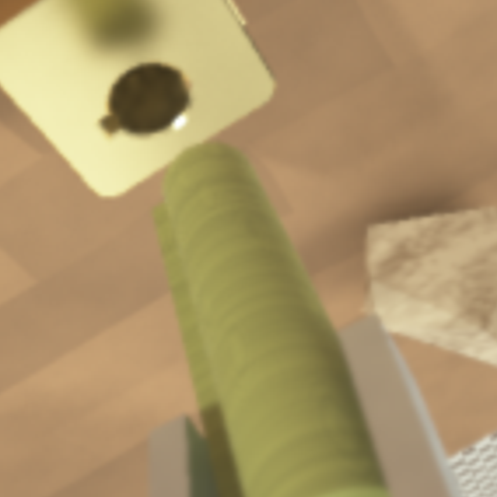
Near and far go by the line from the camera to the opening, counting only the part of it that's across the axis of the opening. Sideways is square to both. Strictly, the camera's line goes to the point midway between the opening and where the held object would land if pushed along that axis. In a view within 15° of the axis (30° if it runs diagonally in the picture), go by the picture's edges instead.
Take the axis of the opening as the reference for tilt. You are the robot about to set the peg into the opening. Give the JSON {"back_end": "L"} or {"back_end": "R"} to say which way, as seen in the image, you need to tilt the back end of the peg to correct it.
{"back_end": "R"}
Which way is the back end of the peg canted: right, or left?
It's canted left.
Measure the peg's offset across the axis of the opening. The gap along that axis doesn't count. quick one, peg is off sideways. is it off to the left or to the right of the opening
to the right
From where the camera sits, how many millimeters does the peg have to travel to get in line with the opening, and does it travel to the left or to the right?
3.0 mm, to the left
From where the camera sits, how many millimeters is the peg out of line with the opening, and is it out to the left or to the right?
3.0 mm, to the right
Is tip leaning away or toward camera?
away
